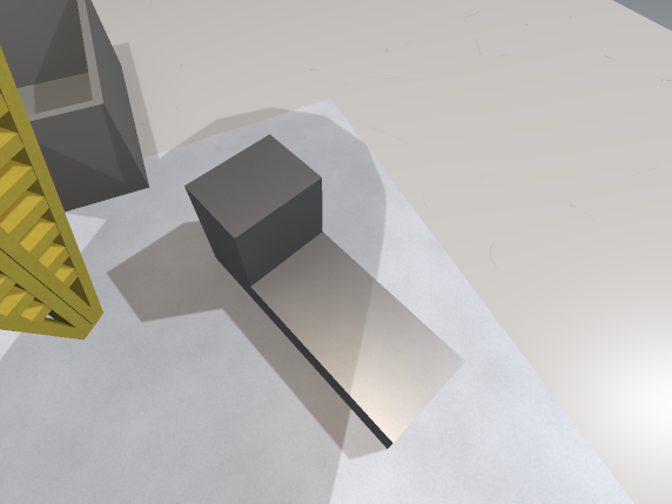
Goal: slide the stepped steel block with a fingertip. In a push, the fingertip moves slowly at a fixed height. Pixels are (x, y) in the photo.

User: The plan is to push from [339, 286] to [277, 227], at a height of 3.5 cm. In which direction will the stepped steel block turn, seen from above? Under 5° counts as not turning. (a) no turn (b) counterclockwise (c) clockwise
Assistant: a
